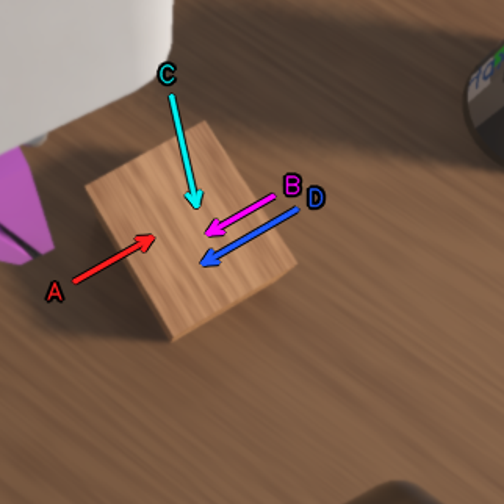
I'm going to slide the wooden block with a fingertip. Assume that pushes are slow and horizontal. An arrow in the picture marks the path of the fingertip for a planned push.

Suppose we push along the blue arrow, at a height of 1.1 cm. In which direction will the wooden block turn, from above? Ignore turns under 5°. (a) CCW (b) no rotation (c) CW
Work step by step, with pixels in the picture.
The push goes from [296, 209] to [203, 263].
In the picture, it goes mostly left.
The center of mass is at [187, 237]. Projected to the push's height, it's at [186, 242].
The push's line passes below the center of mass.
Pushing left, below the center of mass, turns it clockwise.
Answer: c
